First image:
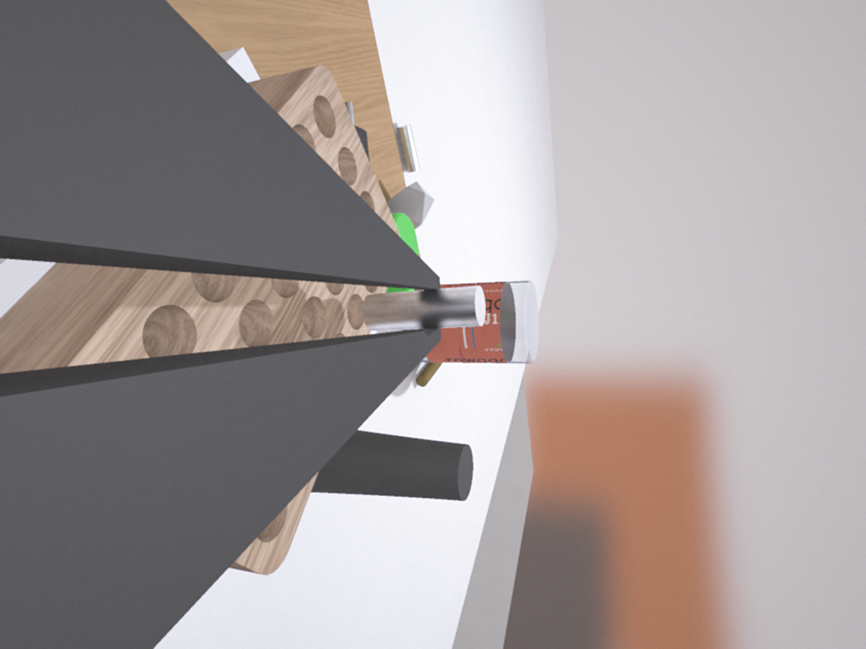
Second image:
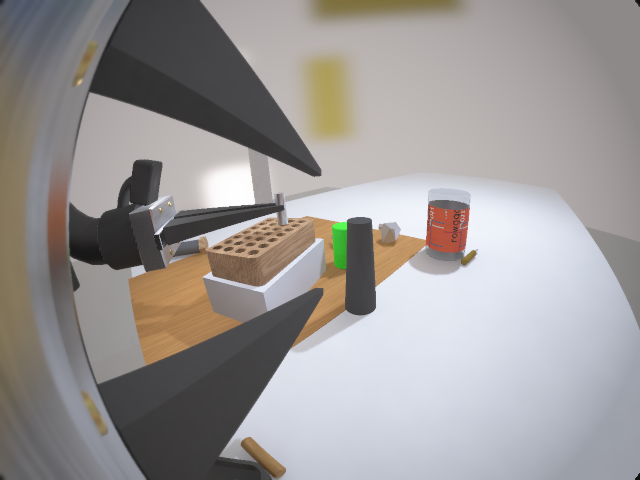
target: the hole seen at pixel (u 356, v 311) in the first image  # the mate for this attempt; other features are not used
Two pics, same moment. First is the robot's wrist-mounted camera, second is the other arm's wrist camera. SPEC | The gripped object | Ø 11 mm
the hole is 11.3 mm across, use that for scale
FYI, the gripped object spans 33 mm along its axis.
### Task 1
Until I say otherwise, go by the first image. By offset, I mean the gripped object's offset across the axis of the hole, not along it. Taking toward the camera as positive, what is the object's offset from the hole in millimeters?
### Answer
5.5 mm
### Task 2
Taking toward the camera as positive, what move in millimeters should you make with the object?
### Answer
-5.5 mm
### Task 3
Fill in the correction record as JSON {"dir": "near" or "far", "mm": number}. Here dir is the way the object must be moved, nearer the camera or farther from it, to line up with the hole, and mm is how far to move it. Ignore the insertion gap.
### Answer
{"dir": "far", "mm": 5.5}
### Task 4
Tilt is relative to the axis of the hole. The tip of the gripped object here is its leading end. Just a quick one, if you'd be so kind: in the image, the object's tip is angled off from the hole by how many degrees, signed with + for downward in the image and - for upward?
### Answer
+1.7°
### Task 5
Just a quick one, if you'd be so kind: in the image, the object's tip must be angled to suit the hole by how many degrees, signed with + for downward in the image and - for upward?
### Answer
-1.7°
